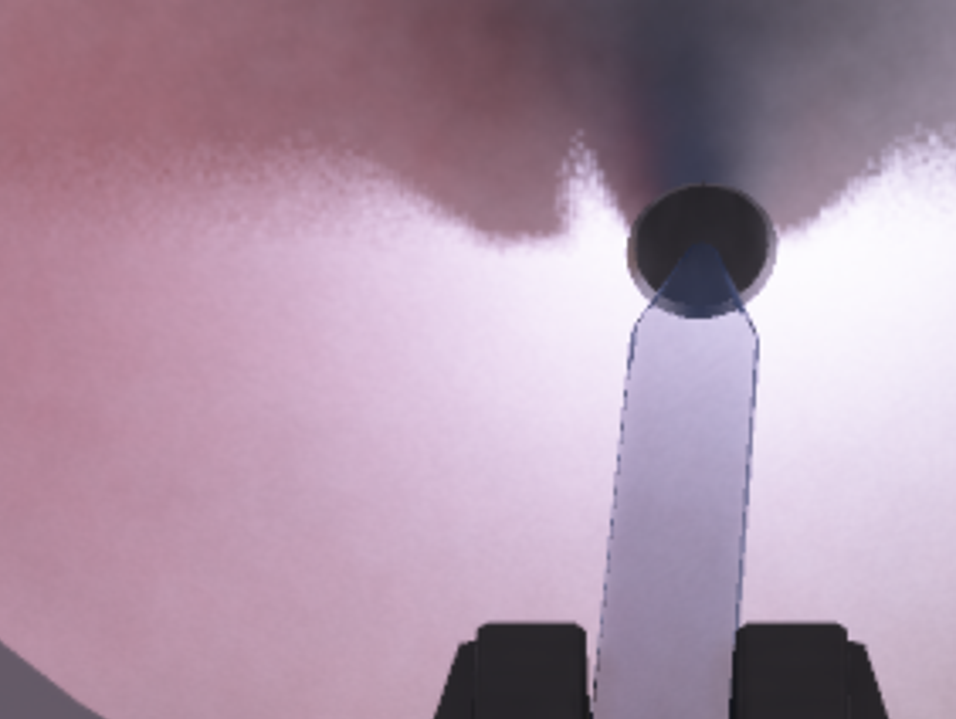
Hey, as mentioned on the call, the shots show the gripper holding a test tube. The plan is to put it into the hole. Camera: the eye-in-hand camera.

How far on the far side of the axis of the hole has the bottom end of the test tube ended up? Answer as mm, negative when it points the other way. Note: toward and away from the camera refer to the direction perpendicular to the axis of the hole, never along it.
-1.1
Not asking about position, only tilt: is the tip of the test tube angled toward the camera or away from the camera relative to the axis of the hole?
Toward
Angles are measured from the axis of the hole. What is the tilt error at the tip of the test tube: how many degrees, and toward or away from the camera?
13° toward the camera
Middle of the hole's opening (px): (701, 252)
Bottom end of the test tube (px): (702, 255)
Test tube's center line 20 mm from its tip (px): (684, 461)
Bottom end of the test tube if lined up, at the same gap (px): (701, 267)
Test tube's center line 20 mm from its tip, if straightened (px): (703, 416)
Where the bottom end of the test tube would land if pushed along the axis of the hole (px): (702, 240)
